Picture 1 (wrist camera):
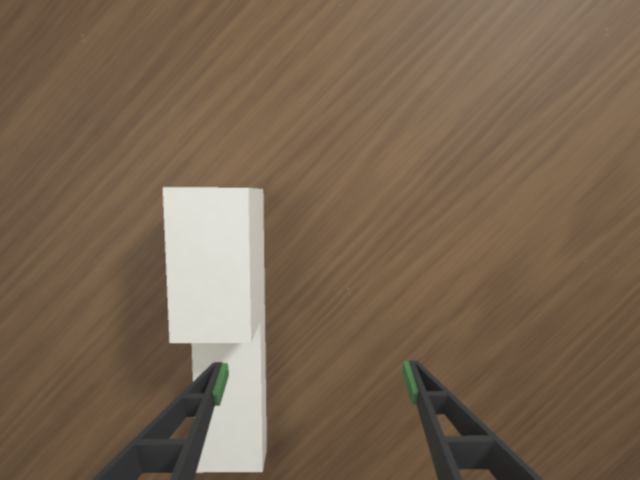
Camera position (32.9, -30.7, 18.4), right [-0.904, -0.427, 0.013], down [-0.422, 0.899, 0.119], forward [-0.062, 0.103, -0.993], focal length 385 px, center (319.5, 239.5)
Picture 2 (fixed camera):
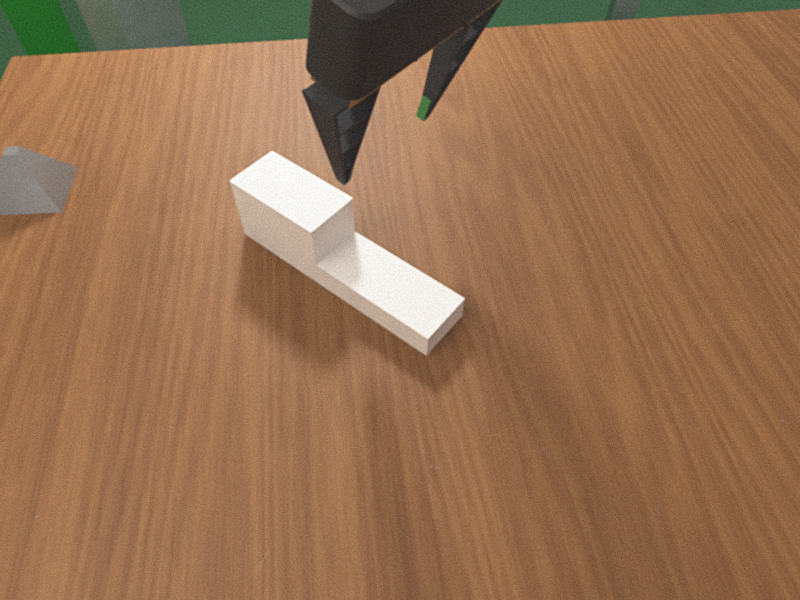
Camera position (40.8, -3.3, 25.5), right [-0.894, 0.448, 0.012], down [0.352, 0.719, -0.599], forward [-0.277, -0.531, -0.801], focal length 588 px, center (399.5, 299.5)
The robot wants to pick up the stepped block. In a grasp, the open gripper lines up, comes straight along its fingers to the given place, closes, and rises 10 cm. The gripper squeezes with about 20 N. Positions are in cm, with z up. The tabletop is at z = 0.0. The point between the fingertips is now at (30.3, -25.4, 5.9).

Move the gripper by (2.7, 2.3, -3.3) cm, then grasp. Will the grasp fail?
Yes.
